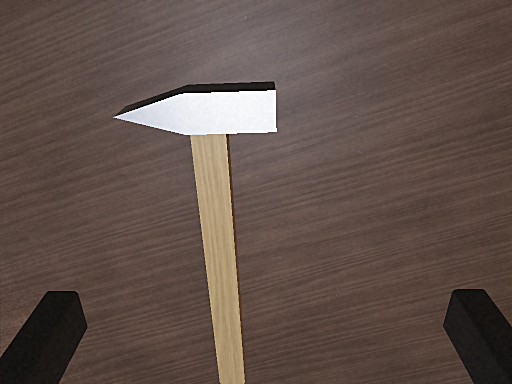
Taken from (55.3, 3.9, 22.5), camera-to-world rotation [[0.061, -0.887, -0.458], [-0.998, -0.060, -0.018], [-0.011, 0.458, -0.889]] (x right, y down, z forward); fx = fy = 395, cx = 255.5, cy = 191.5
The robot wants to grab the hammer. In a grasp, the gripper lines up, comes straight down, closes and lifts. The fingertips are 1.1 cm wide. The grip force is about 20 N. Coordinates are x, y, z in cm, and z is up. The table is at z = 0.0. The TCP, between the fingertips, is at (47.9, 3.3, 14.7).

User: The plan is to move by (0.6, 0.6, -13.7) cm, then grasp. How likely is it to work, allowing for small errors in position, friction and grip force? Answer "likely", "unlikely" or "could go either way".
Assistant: unlikely

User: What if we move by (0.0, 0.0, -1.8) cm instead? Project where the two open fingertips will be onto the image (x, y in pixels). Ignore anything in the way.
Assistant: (107, 266) and (421, 264)

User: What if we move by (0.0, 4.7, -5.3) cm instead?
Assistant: (14, 202) and (263, 199)

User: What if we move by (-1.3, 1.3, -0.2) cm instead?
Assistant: (45, 337) and (383, 336)

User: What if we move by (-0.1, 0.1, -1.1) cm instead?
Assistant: (94, 283) and (426, 282)
